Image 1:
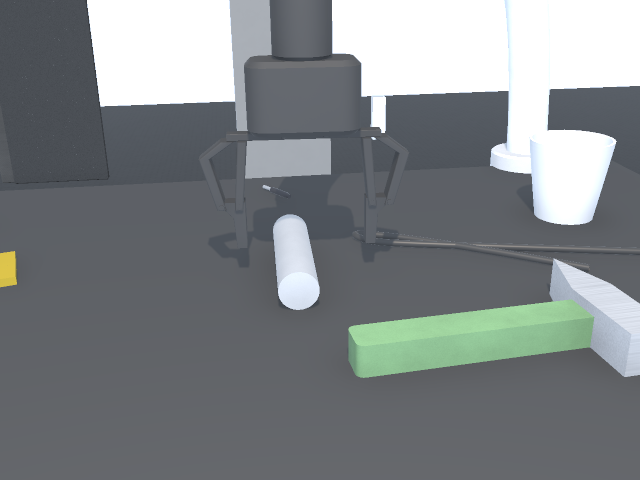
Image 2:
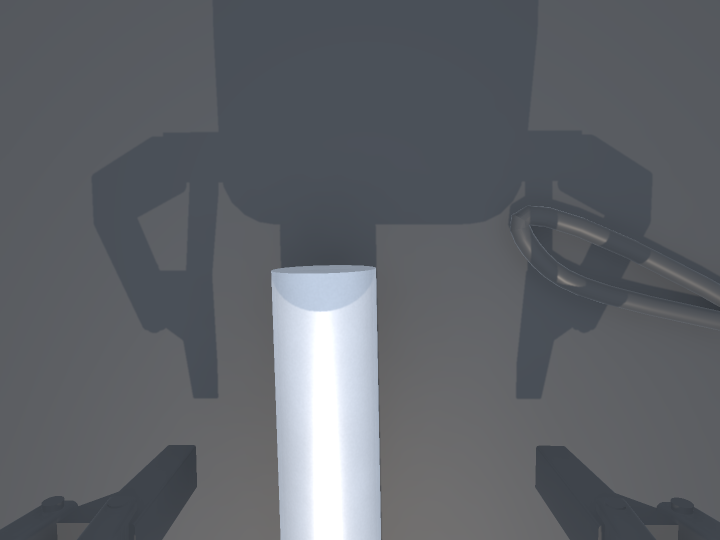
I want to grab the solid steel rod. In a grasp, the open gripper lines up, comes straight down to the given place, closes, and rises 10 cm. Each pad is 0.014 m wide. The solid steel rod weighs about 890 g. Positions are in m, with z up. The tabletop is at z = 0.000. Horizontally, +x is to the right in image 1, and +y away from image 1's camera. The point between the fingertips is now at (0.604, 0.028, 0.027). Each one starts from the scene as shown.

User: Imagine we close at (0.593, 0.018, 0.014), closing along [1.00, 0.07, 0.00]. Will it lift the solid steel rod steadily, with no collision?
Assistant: Yes

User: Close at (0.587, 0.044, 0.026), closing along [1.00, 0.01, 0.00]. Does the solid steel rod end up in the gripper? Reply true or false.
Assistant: false

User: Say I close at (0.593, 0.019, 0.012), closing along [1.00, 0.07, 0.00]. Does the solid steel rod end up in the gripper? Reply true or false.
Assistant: true

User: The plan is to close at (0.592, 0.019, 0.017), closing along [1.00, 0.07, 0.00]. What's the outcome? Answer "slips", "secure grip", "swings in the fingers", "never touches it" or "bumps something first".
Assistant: secure grip

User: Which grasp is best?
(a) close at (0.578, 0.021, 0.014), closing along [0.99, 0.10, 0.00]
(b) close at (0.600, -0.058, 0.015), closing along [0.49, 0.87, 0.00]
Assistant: (a)

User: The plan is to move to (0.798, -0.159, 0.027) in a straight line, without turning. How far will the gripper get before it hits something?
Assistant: About 0.042 m

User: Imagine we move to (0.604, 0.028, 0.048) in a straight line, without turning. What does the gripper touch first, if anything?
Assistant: Nothing

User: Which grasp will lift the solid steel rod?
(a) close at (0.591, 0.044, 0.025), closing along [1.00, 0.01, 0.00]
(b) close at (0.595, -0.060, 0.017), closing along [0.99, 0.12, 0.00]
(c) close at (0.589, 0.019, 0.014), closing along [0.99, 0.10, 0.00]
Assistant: (c)

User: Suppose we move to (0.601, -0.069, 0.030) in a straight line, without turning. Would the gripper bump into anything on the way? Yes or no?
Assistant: No

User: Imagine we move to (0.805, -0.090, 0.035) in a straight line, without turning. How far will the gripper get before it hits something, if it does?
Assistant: About 0.036 m
